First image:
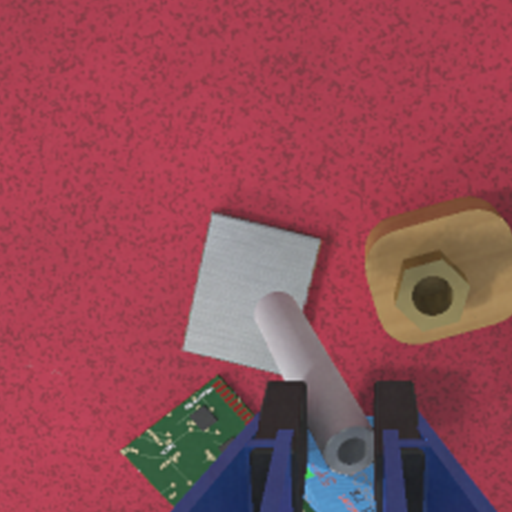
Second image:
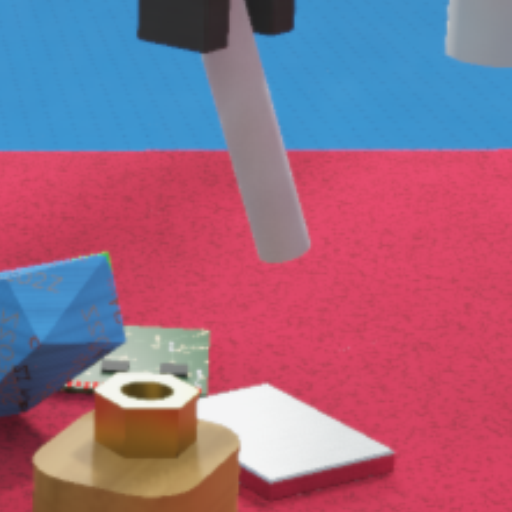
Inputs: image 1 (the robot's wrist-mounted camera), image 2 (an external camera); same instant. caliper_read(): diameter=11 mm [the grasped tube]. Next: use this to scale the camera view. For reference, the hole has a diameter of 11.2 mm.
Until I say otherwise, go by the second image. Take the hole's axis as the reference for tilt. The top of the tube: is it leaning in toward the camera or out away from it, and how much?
In toward the camera, 9 degrees
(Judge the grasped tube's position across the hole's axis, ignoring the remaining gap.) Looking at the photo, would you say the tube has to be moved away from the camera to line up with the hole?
No
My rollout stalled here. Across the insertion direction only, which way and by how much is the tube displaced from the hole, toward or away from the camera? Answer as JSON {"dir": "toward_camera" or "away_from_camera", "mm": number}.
{"dir": "away_from_camera", "mm": 30.3}
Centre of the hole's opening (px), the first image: [432, 296]
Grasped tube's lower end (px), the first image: [276, 312]
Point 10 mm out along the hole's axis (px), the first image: [435, 307]
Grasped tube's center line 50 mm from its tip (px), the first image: [333, 417]
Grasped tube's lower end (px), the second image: [284, 249]
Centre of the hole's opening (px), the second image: [147, 390]
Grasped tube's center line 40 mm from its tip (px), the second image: [236, 77]
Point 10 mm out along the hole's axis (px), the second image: [149, 343]
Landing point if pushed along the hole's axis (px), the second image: [278, 345]
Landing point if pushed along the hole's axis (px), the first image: [282, 288]
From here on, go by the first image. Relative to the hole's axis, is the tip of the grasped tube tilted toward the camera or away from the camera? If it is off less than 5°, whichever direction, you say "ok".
Toward
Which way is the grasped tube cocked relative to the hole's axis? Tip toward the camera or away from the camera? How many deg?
Toward, 8°
